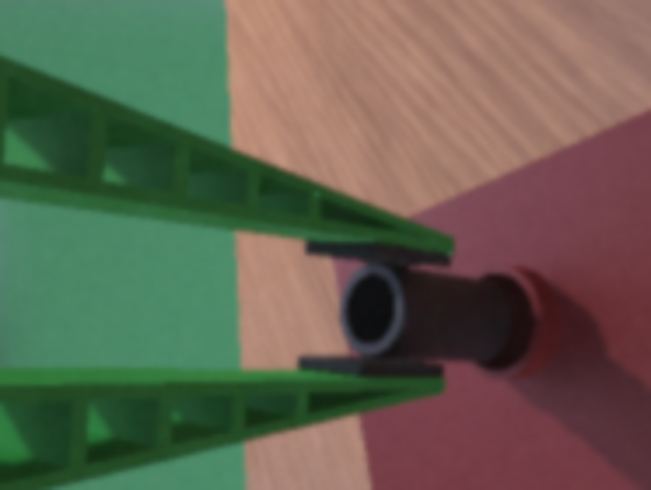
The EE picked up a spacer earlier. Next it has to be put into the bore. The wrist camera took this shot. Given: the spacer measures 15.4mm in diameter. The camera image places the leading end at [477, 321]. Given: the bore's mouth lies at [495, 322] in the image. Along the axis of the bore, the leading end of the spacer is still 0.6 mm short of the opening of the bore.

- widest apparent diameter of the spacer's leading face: 84 px
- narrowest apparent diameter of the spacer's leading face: 64 px
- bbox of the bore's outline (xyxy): [458, 272, 534, 371]
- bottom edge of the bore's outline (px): [494, 371]
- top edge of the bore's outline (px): [496, 272]
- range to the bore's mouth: 16.6 cm
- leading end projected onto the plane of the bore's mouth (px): [479, 321]
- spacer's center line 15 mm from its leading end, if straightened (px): [419, 320]

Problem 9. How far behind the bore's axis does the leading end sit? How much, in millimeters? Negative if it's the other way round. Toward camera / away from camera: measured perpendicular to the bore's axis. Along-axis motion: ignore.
3.7

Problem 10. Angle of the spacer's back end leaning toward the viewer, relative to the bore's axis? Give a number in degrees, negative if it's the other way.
0

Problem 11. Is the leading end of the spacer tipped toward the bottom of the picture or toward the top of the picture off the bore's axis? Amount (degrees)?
down, 4 degrees
